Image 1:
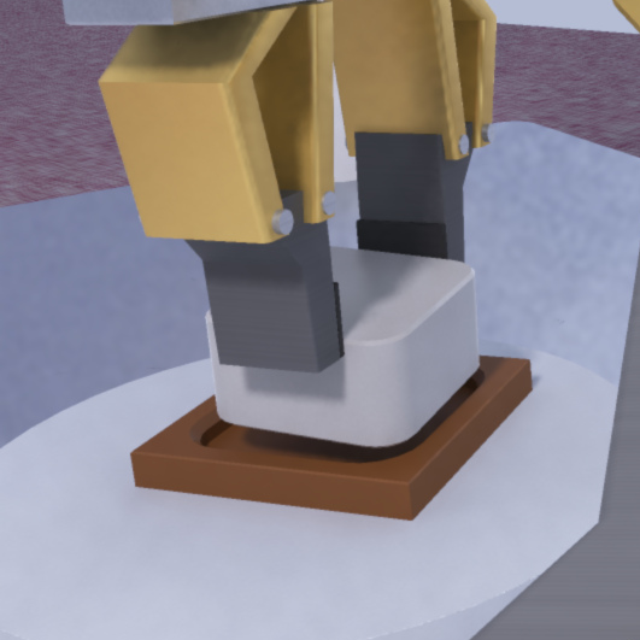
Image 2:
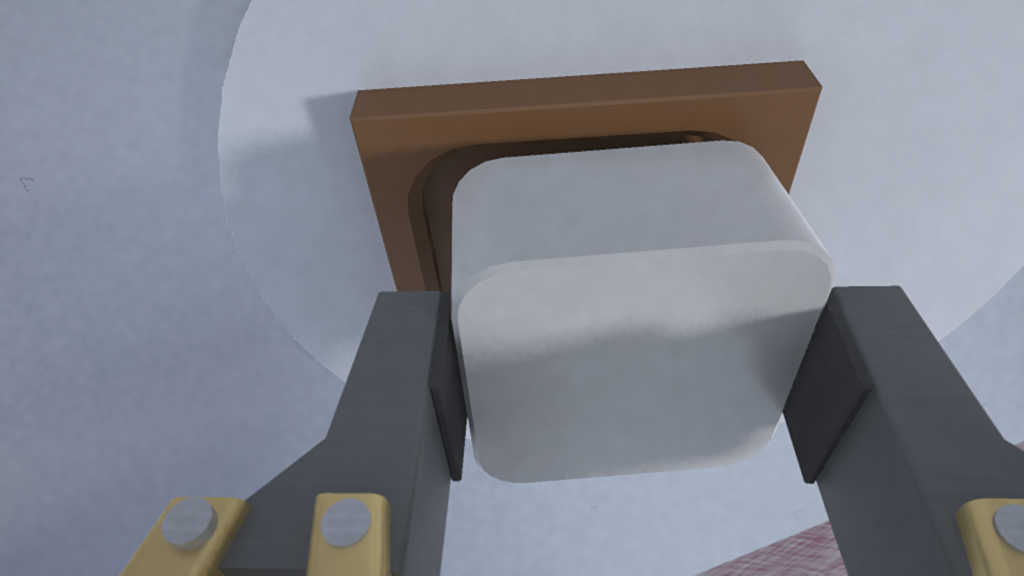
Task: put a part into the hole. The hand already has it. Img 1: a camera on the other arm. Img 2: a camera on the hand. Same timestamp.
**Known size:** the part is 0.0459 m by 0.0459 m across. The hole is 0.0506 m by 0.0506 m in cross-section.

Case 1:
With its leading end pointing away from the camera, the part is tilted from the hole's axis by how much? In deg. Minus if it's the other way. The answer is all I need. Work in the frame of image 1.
4
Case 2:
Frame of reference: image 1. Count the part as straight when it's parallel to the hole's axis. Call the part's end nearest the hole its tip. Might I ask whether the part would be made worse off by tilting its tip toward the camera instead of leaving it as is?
No
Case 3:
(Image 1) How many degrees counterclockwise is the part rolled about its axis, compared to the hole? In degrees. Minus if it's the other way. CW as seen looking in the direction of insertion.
-1
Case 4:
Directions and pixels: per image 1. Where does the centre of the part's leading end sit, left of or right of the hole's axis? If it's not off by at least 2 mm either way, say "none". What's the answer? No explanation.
right
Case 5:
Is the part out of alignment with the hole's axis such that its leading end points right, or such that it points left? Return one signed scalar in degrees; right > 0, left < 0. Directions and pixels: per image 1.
-1
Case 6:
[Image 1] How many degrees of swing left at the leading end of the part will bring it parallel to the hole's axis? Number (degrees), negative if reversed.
-1
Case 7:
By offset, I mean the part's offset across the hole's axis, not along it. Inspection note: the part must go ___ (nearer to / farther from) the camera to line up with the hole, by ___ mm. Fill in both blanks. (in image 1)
Farther from, 6 mm
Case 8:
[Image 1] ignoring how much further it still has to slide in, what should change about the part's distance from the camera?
make it farther
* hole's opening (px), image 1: (342, 402)
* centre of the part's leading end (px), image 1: (353, 388)
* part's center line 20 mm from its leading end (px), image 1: (346, 305)
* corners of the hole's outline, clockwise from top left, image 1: (179, 439), (302, 352), (490, 367), (392, 463)
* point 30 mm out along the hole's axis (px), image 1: (328, 275)
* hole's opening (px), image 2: (579, 273)
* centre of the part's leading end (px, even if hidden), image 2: (603, 272)
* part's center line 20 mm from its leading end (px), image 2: (628, 365)
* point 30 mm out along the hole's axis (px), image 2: (598, 421)
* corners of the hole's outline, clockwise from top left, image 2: (409, 160), (757, 138), (703, 356), (453, 369)
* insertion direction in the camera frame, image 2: [-0.01, -0.72, 0.70]
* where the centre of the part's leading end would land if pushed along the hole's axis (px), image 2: (600, 250)
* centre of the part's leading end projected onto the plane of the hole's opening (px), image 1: (355, 410)
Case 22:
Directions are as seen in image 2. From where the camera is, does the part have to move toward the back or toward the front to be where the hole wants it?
back
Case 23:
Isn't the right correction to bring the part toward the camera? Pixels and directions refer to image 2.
No
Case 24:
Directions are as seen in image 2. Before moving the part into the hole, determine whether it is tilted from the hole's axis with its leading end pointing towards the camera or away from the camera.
away
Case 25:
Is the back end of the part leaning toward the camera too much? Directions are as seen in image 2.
Yes
